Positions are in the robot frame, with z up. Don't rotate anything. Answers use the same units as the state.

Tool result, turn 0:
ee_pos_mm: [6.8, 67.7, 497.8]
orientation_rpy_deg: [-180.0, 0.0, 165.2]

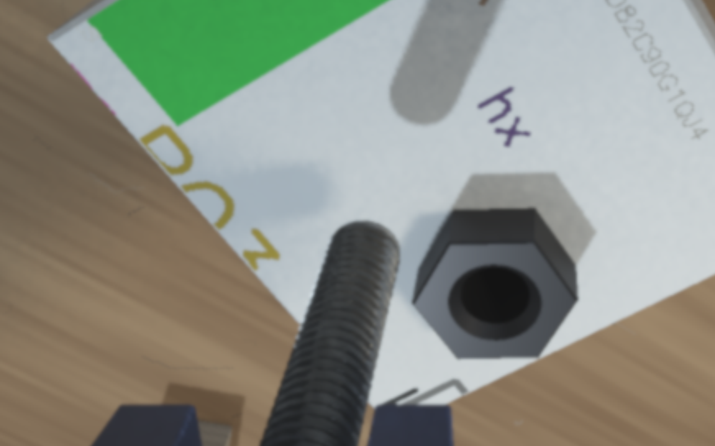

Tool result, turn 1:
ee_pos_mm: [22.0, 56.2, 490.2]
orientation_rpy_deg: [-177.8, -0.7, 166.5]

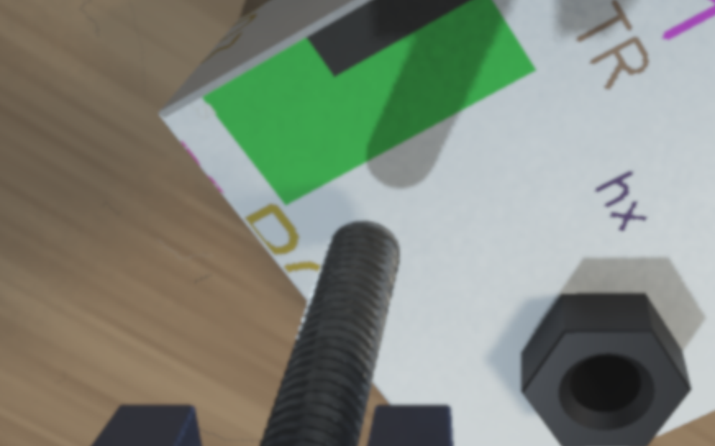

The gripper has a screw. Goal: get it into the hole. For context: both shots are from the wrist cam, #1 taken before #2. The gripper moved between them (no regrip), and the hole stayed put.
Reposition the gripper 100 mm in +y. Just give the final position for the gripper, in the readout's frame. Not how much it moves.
[22.0, 156.2, 490.2]

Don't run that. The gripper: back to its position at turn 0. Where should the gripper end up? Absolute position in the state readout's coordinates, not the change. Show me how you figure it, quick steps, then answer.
Now at [22.0, 56.2, 490.2]
Move by [-15.2, 11.5, 7.6]
x: 22.0 - 15.2 = 6.8
y: 56.2 + 11.5 = 67.7
z: 490.2 + 7.6 = 497.8
Answer: [6.8, 67.7, 497.8]

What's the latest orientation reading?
[-177.8, -0.7, 166.5]
